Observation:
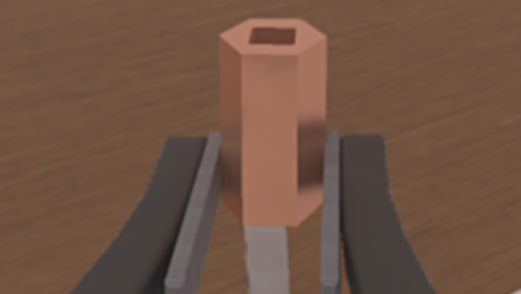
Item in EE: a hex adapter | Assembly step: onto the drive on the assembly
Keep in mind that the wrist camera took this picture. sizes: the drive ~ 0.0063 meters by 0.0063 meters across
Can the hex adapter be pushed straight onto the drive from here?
No. Turn the hex adapter 9° anticlockwise, as seen from its rear end. Shift the hex adapter 1.4 mm to the left and 3.6 mm away from the viewer. Then slide it straight on.
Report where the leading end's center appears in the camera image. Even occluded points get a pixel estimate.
(273, 201)
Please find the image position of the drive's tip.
(265, 229)
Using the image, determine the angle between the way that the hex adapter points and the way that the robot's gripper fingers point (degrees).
88°
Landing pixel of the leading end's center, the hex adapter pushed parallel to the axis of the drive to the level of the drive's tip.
(274, 241)
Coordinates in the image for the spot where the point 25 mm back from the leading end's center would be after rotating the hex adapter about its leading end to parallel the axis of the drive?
(266, 48)
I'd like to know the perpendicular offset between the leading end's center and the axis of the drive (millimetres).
3.9 mm
